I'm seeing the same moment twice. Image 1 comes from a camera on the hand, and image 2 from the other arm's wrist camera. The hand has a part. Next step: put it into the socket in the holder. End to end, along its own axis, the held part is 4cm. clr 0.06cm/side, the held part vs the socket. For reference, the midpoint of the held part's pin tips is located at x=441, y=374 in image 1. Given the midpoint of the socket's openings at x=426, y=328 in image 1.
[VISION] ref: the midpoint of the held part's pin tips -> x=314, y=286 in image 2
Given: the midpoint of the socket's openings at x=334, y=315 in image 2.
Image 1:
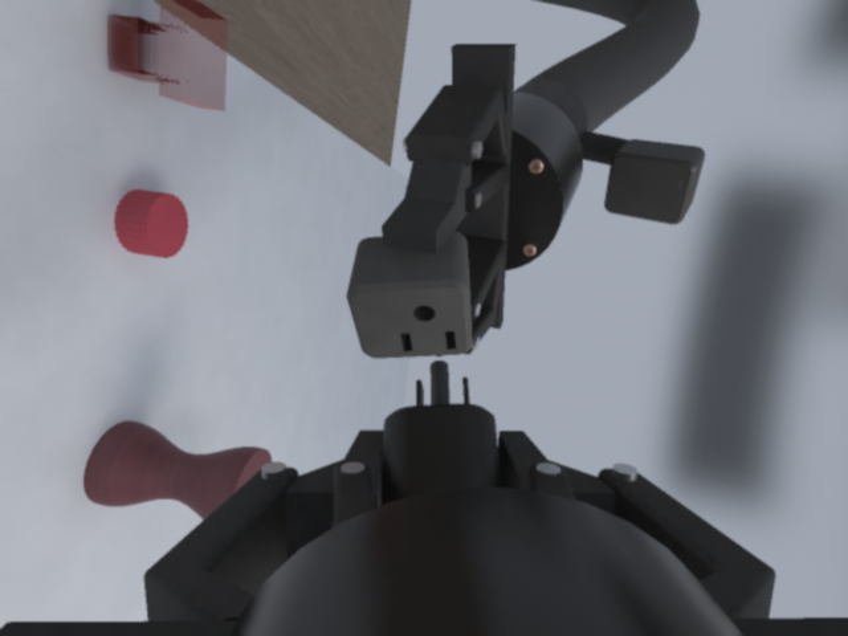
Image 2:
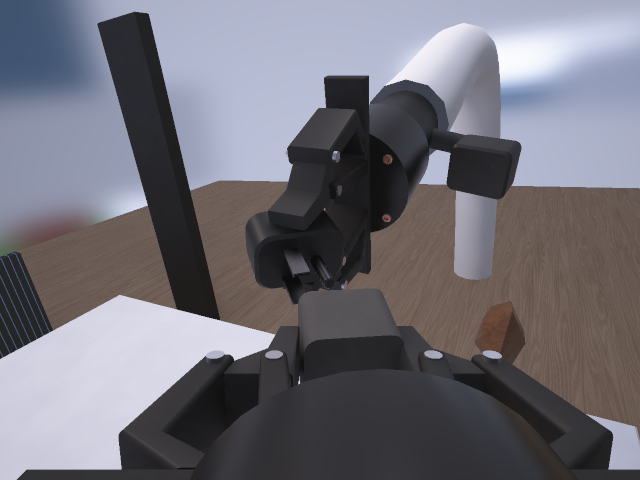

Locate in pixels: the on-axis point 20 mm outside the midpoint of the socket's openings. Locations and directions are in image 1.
x=424, y=385

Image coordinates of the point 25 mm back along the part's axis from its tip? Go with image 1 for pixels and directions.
x=443, y=465

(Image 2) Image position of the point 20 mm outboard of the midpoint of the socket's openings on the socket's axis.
x=326, y=281

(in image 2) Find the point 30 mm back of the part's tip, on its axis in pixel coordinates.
x=293, y=244

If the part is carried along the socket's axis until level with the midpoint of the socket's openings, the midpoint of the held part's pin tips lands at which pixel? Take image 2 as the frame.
x=319, y=307

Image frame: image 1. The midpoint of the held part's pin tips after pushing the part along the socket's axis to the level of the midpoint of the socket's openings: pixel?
x=441, y=342

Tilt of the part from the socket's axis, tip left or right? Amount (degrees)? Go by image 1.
left, 2.6°

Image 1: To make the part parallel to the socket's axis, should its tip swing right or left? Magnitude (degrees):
right, 2.6°

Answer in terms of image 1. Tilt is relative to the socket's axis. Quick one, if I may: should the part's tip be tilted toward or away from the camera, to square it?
Away

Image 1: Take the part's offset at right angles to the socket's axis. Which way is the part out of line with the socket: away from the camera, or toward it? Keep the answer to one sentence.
It is out of line away from the camera.

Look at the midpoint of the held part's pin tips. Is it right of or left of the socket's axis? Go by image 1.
right
